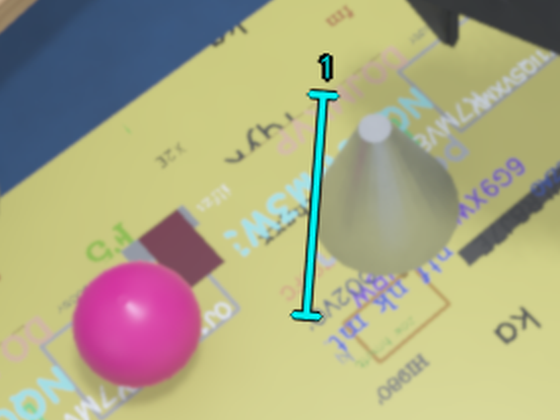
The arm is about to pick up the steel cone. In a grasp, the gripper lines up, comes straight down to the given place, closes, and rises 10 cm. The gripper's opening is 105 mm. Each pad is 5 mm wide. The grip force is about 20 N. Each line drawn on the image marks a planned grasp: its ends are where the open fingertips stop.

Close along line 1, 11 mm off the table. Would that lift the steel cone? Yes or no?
No
